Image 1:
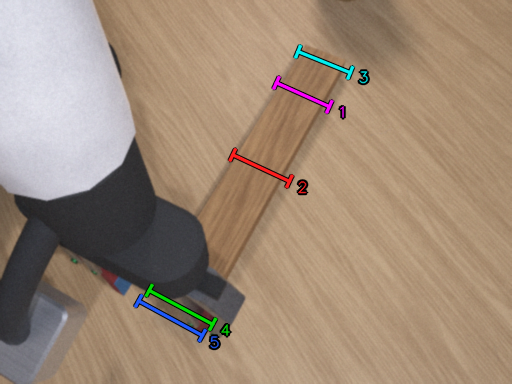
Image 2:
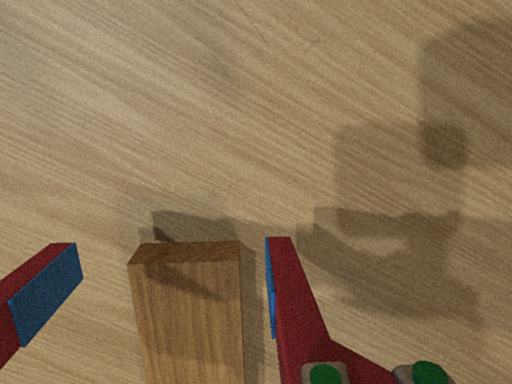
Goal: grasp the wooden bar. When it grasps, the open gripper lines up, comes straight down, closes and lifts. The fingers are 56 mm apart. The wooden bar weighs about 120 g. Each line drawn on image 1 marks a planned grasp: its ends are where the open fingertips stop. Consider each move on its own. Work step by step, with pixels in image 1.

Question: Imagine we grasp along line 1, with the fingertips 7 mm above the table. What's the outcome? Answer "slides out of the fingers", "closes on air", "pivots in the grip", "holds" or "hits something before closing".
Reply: Open fingertips: (276, 82) and (329, 106)
Way in: clear.
The fingers overlap it by 10 mm from their tips.
Width at the pads: 42 mm
Once gripped, the pads press on it head-on.
Weight: about 120 g
Center of mass: (261, 164), 86 mm horizontally from the middle of where it's gripped
The pads can hold that.
Answer: holds

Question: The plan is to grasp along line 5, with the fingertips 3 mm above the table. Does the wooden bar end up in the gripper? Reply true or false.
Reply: Open fingertips: (138, 300) and (202, 335)
Way in: clear.
Between the pads: nothing. They close 7 mm to the side of it.
Answer: false
